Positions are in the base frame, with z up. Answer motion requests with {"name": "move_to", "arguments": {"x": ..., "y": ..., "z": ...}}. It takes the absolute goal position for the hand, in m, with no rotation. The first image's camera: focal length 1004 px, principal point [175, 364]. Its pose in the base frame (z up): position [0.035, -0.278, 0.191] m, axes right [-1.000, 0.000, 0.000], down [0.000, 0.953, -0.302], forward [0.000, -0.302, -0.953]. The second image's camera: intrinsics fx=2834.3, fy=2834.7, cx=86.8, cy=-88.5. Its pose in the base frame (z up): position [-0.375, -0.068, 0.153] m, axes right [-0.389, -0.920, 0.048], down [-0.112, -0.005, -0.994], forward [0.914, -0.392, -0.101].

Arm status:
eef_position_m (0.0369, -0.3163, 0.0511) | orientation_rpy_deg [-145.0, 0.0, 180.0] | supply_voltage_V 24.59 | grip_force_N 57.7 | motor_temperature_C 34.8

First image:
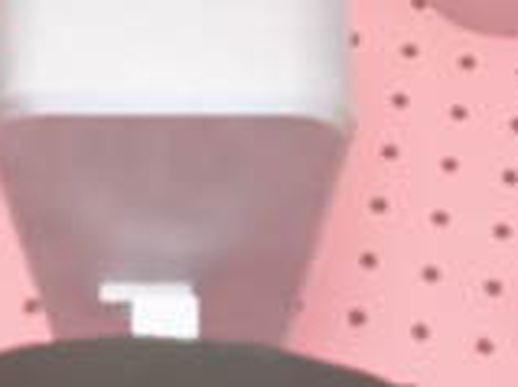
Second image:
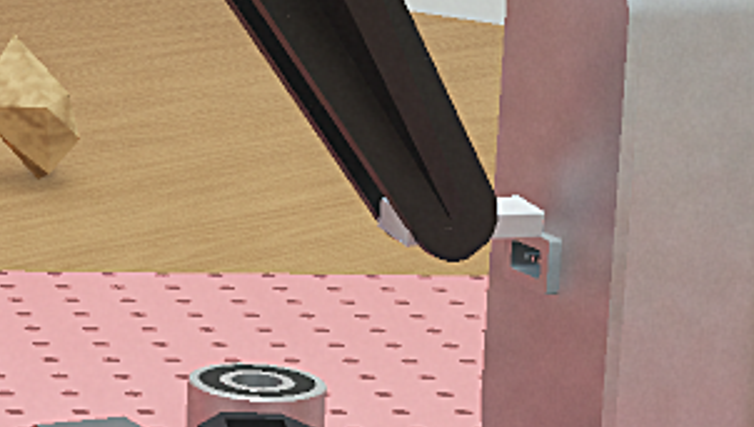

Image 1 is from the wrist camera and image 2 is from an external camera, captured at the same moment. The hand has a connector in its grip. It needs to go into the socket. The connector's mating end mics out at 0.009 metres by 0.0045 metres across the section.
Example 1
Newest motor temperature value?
34.8 C
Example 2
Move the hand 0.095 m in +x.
{"name": "move_to", "arguments": {"x": 0.1319, "y": -0.3163, "z": 0.0511}}
